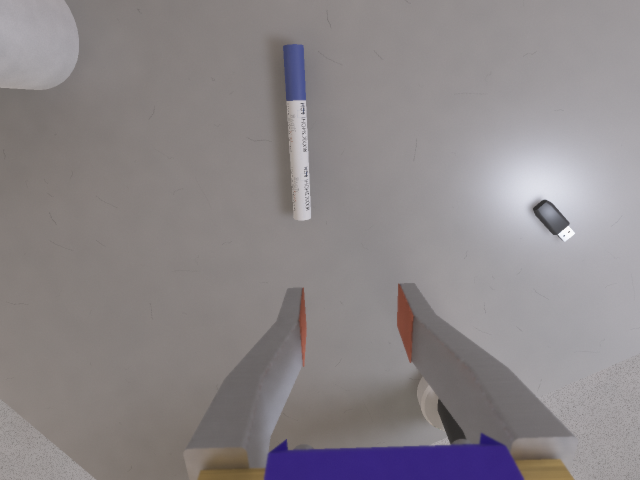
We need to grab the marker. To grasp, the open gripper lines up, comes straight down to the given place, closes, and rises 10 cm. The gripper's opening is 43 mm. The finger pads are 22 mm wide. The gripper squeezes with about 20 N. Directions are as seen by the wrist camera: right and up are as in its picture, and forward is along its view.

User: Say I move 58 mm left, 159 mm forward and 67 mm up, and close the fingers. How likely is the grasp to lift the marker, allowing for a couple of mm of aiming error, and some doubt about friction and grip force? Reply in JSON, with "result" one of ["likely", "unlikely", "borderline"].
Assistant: {"result": "unlikely"}

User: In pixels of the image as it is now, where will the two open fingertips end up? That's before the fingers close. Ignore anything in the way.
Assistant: (248, 201) and (295, 199)

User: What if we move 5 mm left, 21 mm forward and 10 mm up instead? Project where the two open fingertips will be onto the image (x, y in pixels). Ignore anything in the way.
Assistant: (297, 282) and (379, 279)

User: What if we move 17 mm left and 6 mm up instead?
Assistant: (269, 295) and (360, 291)
